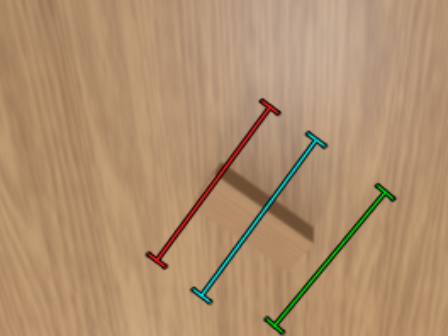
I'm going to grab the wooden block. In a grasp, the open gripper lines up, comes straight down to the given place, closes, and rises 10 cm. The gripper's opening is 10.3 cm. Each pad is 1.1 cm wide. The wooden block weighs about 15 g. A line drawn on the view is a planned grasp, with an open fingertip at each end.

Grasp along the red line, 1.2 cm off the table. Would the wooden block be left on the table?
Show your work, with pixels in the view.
Open fingertips: (156, 260) and (270, 107)
Way in: clear.
The fingers overlap it by 0.8 cm from their tips.
Width at the pads: 2.0 cm
Once gripped, the pads press on it head-on.
Weight: about 15 g
Center of mass: (255, 217), 2.7 cm horizontally from the middle of where it's gripped
The pads can hold that.
Answer: No
